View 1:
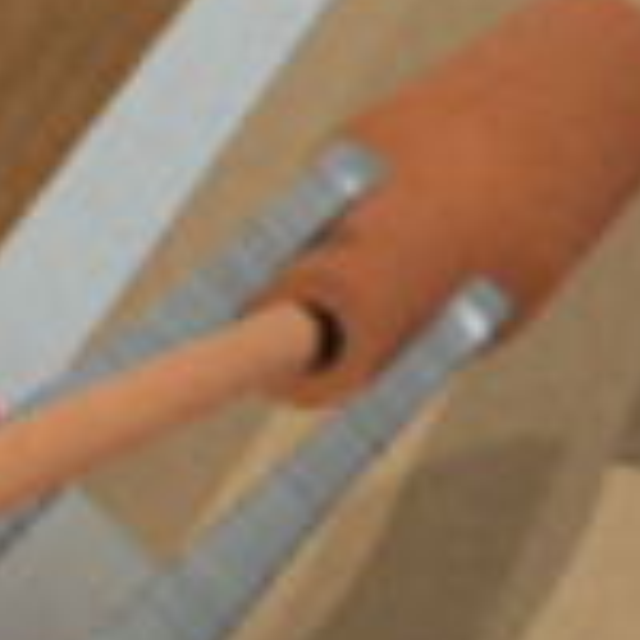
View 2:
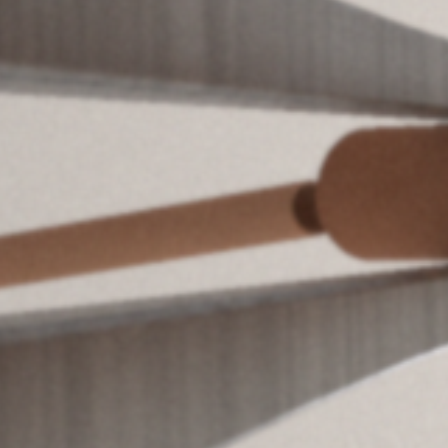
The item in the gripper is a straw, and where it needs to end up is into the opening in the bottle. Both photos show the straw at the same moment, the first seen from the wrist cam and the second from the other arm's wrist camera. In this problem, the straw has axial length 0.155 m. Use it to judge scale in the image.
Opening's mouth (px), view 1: x=307, y=340
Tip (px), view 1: x=287, y=337
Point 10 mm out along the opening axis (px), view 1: x=273, y=370
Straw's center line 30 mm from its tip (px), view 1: x=108, y=420
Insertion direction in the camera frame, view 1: [0.34, -0.39, 0.86]
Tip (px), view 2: x=313, y=208
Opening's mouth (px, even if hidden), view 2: x=373, y=194
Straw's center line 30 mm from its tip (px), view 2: x=44, y=254
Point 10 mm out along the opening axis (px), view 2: x=279, y=196
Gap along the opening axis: 8.7 mm
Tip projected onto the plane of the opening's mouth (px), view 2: x=394, y=206
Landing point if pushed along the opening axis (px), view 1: x=316, y=311
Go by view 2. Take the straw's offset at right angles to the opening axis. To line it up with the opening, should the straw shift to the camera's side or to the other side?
the camera's side
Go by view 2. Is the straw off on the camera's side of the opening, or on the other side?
the other side
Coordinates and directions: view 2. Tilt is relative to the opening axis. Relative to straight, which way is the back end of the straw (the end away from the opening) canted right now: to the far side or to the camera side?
Camera side
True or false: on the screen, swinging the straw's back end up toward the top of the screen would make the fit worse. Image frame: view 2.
False
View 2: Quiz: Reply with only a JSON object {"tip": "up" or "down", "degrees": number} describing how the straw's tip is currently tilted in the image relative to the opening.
{"tip": "up", "degrees": 7.0}
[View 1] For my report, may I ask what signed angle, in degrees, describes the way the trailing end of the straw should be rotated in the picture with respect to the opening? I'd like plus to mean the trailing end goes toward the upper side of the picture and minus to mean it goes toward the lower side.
-1.7°
